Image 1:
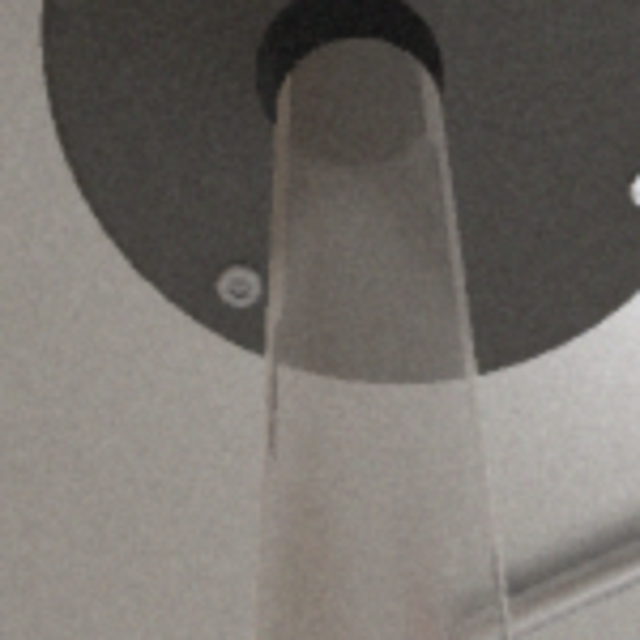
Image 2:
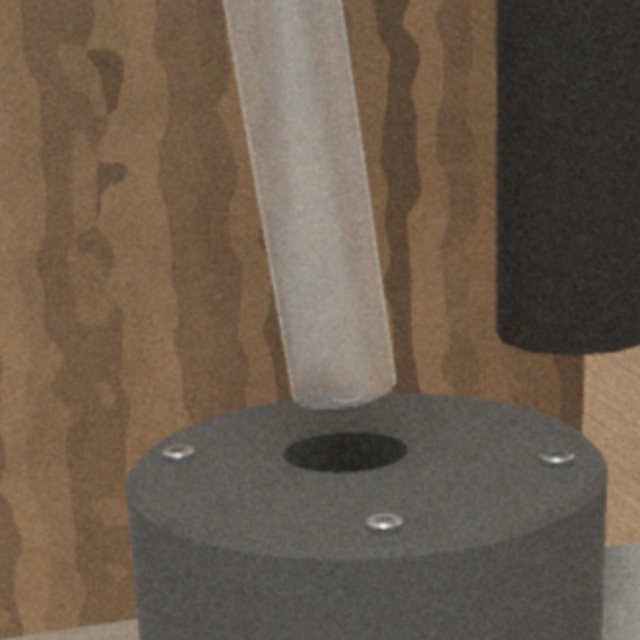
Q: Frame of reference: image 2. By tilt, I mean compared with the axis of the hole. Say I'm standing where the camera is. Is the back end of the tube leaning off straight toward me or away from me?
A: Toward

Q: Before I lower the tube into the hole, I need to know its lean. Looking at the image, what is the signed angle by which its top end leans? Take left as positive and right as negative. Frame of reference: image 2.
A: 6.8°

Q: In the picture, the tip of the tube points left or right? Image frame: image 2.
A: right

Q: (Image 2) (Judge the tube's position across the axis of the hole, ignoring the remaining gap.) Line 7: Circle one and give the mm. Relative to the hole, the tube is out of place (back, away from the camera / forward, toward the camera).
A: Forward, toward the camera, 1 mm

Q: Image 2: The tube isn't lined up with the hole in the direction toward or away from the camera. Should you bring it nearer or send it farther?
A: Farther

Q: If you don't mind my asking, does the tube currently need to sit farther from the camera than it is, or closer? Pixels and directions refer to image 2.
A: farther
